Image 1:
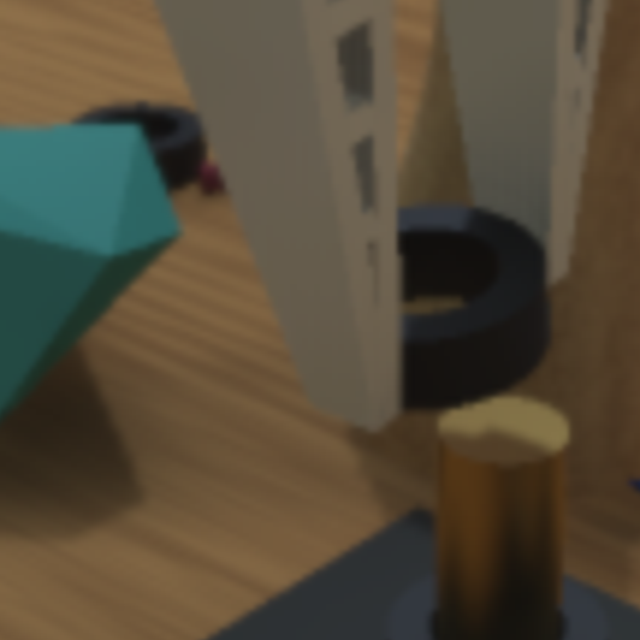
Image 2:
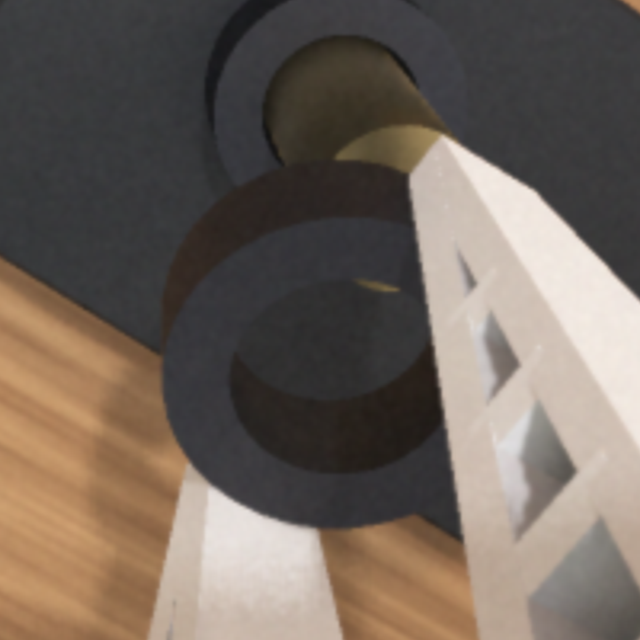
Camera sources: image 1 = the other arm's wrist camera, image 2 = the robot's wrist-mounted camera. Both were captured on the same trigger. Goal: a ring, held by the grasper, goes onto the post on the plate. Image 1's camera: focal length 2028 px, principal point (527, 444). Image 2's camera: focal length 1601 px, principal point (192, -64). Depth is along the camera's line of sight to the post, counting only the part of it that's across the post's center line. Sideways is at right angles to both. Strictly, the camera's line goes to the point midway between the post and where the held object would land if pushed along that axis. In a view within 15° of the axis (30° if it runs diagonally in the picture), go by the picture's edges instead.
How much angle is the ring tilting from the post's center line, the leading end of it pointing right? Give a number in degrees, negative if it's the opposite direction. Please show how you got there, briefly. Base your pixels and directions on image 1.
Leading end at (429, 341)
10 mm back along its center line: (422, 267)
If it were straight, that would be at (430, 261)
The difference has a component of 7.6 px left
At about 9.02 px/mm, that's 7.6 / 9.02 = 0.8 mm
Its back end leans asin(0.8 / 10) = 5° that way, so its leading end points right
Answer: 5

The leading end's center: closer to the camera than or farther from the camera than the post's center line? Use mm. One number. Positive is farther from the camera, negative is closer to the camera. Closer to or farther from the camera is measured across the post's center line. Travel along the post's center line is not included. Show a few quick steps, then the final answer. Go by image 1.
Image 1: leading end at (429, 341), post at (503, 429)
Image 2: leading end at (330, 309), post at (400, 209)
Let g be the gap along the axis, d the offset away from image 1's camera, and s the offset to the right in image 1
s ≈ -8.8 mm
In image 1 it looks 9.8 mm out along the axis: 0.86 g + 0.5 d + 0.01 s = 9.8
In image 2 it looks 4.0 mm out along the axis: 0.42 g - 0.81 d + 0.42 s = 4.0
Solving: g = 13.1 mm, d = -2.7 mm
Answer: -2.7

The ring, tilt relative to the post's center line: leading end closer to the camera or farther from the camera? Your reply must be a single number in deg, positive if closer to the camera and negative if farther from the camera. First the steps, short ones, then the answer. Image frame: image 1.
If it were straight, the ring would be seen about 62° from end-on
It's seen about 55° from end-on
Its back end leans 62 - 55 = 7° closer to the camera, so its leading end points farther from the camera
Answer: -7
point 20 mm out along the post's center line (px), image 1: (508, 277)
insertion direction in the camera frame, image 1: [-0.03, 0.86, 0.51]
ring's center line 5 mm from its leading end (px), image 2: (336, 344)
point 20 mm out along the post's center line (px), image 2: (456, 303)
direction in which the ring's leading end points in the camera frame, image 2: [-0.01, -0.32, 0.95]
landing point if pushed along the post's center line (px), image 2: (304, 247)
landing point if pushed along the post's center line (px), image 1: (428, 440)

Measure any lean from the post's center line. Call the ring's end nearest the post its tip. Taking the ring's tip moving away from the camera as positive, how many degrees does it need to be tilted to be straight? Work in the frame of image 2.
5°

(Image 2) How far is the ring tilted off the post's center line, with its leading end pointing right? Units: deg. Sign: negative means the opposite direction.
7

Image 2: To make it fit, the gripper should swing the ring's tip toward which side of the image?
Left
